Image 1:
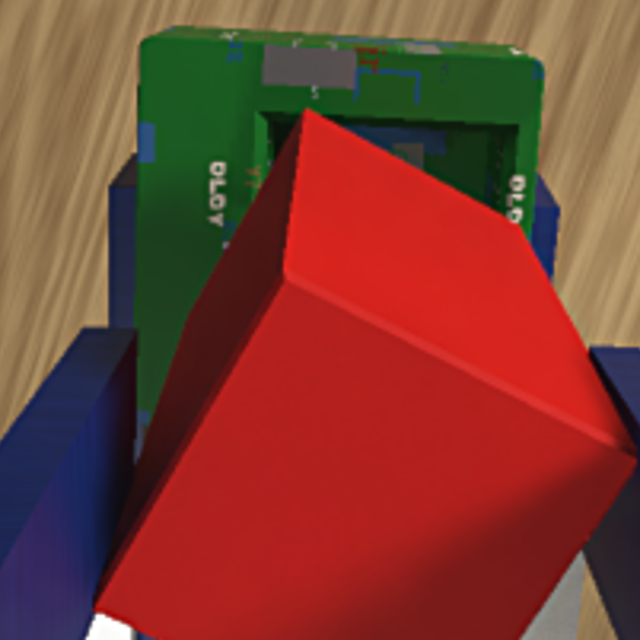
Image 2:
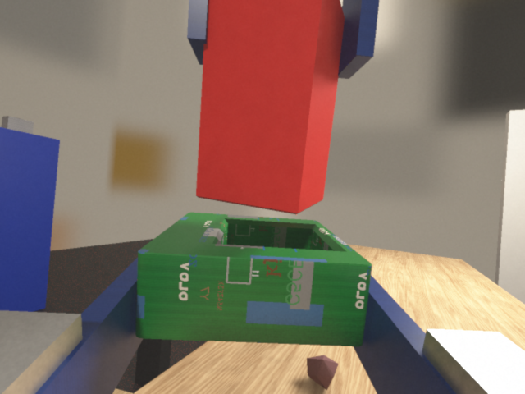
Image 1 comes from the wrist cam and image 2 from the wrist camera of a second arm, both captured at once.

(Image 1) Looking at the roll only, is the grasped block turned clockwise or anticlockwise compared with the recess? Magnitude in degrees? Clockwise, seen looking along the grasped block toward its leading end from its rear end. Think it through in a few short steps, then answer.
Across its leading end, its midline runs from (249, 214) to (453, 320)
Matched to the recess, that would run from (235, 263) to (468, 272)
So it's rolled about 26° clockwise
Final answer: 26° clockwise
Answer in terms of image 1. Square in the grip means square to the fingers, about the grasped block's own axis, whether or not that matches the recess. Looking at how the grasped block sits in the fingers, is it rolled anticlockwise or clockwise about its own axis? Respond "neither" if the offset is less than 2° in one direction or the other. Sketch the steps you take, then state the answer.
Across its leading end, its midline runs from (249, 214) to (453, 320)
Square in the fingers, that would run from (235, 263) to (468, 272)
So it's rolled about 26° clockwise
Final answer: Clockwise
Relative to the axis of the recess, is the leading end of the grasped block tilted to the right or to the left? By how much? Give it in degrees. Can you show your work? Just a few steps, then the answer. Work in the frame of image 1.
Leading end at (353, 268)
50 mm back along its center line: (360, 417)
If it were straight, that would be at (356, 397)
The difference has a component of 2.8 px to the right
At about 8.82 px/mm, that's 2.8 / 8.82 = 0.3 mm
Its rear end leans asin(0.3 / 50) = 0° that way
Final answer: 0°
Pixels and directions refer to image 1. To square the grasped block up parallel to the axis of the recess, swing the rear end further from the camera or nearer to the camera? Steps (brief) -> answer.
Leading end at (353, 268)
50 mm back along its center line: (360, 417)
If it were straight, that would be at (356, 397)
The difference has a component of 20.6 px further from the camera
At about 8.25 px/mm, that's 20.6 / 8.25 = 2.5 mm
Its rear end leans asin(2.5 / 50) = 3° that way, so its leading end points nearer to the camera
Final answer: Nearer
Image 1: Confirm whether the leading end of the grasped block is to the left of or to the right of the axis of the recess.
Left
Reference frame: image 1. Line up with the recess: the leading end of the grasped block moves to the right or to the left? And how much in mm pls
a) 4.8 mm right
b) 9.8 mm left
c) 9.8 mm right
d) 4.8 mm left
a
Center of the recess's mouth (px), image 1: (380, 245)
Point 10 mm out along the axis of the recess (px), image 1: (382, 262)
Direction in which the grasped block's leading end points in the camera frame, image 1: [-0.07, -0.24, 0.97]
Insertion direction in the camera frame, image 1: [-0.06, -0.19, 0.98]
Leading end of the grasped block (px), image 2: (265, 199)
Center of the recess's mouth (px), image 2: (274, 231)
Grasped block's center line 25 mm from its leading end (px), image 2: (271, 135)
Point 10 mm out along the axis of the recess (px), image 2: (276, 207)
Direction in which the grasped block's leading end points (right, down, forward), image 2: [-0.09, 0.98, 0.15]
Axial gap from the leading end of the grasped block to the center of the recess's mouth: 13.1 mm
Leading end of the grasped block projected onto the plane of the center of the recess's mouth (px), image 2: (262, 231)
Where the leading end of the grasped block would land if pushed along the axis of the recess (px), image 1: (352, 246)
